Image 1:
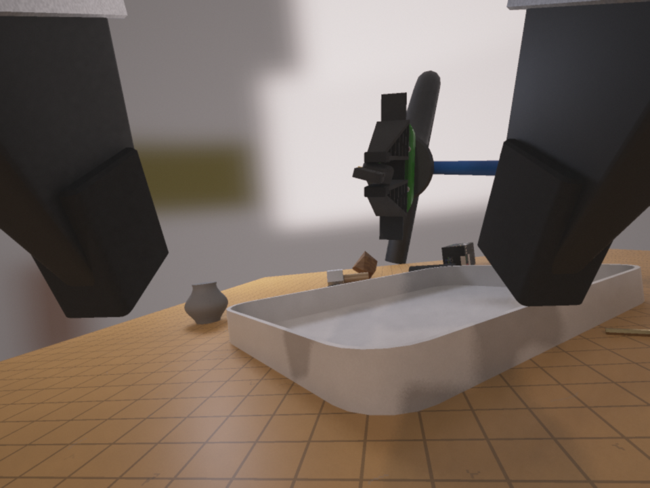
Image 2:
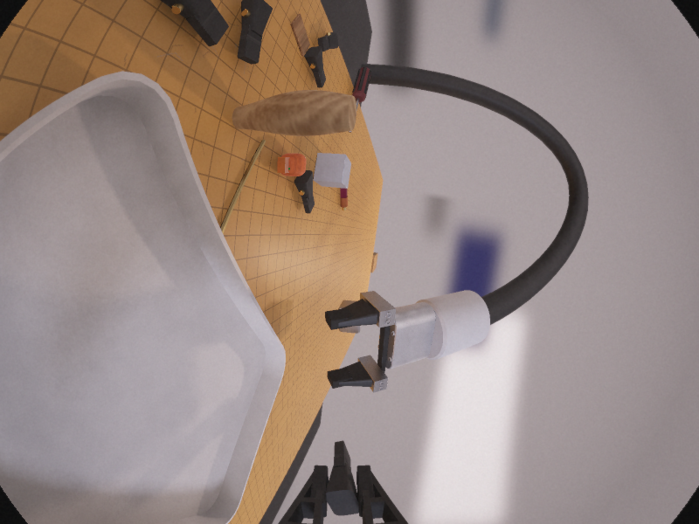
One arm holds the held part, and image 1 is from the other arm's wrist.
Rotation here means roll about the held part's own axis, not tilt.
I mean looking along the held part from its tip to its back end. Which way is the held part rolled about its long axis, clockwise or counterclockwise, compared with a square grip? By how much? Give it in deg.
Clockwise, 15 degrees
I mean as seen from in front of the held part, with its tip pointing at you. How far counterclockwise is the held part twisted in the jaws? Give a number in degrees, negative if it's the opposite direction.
-15
